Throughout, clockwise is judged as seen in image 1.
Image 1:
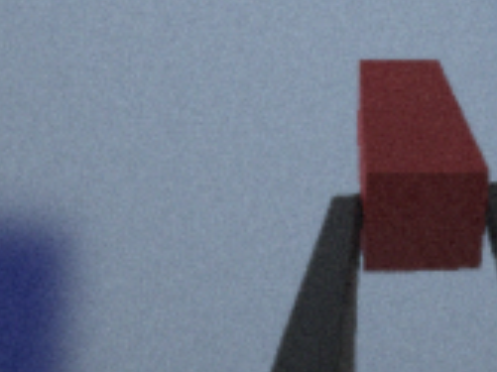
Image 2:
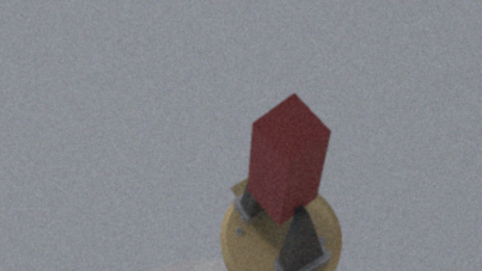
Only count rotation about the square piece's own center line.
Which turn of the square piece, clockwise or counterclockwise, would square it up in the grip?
Counterclockwise
